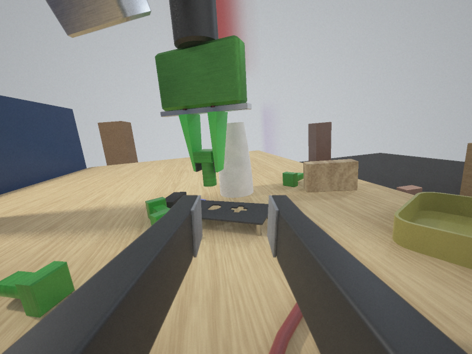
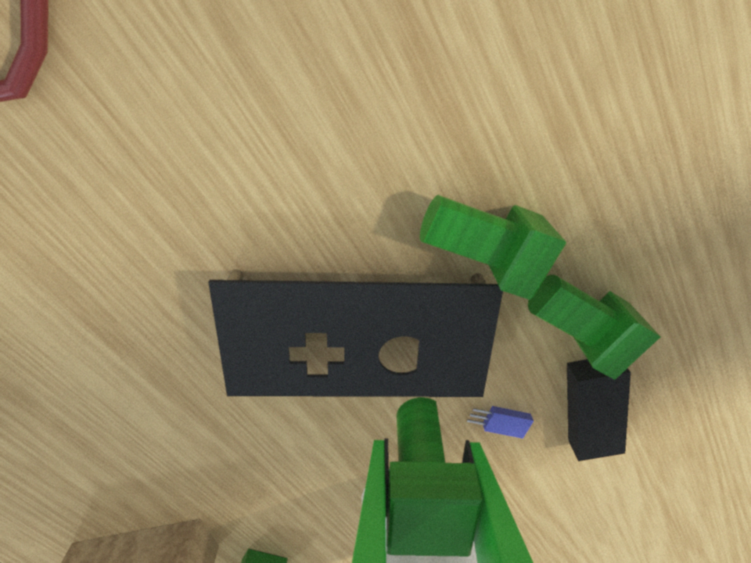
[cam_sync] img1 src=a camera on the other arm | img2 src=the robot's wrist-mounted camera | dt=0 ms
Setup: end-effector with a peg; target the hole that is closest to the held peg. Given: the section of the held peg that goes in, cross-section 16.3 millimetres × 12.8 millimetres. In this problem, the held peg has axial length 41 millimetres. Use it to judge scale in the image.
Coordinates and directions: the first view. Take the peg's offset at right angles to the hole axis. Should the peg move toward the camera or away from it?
toward

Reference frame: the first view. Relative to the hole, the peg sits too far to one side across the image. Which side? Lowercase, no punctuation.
left

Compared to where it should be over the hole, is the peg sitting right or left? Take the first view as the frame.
left

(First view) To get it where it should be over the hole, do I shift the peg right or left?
right

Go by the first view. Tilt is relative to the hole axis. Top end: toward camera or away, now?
toward

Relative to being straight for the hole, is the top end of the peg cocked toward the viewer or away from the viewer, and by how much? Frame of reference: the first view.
Toward the viewer, 1.8°

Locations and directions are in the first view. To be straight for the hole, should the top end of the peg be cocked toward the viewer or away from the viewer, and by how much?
Away from the viewer, 1.8°
